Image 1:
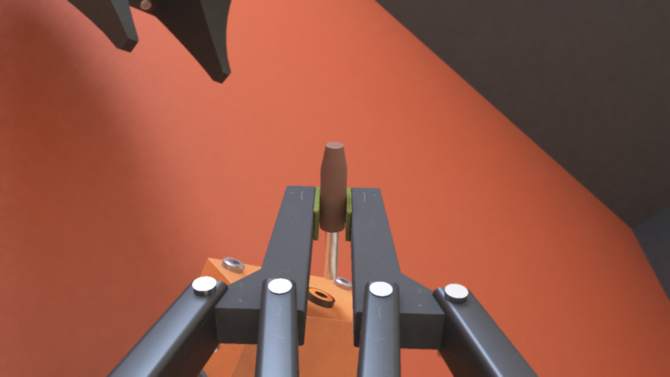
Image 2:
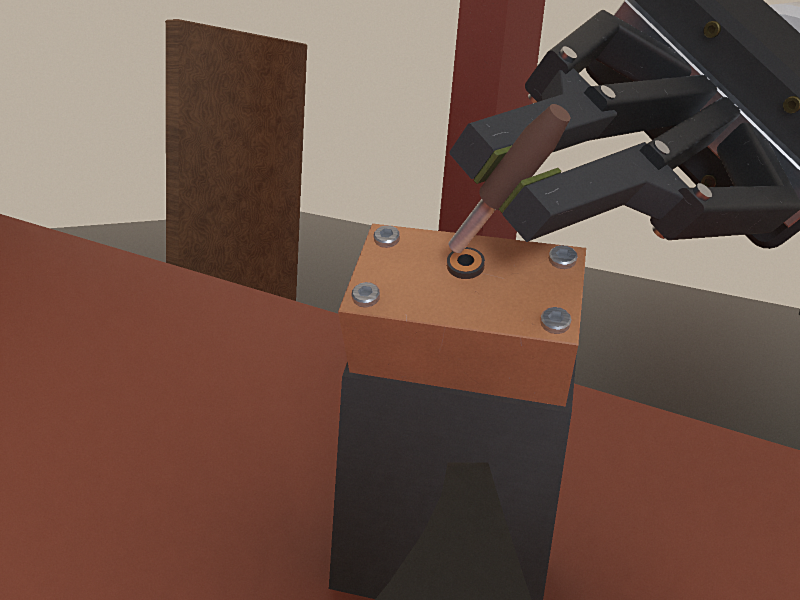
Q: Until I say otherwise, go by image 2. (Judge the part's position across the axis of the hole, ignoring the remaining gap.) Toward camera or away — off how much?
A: 1.2 mm toward the camera.

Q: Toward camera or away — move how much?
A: 1.2 mm away from the camera.

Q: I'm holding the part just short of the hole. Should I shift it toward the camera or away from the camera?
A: I should shift it away from the camera.

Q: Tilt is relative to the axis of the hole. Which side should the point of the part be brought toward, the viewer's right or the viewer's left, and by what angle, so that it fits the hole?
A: The viewer's right, 29°

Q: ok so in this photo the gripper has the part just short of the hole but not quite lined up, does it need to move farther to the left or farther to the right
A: farther to the right

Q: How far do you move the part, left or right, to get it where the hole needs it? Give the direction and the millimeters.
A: 2.7 mm right

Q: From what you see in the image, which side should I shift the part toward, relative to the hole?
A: The right

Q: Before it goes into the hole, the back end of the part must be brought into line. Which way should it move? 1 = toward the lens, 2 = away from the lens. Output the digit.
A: 2
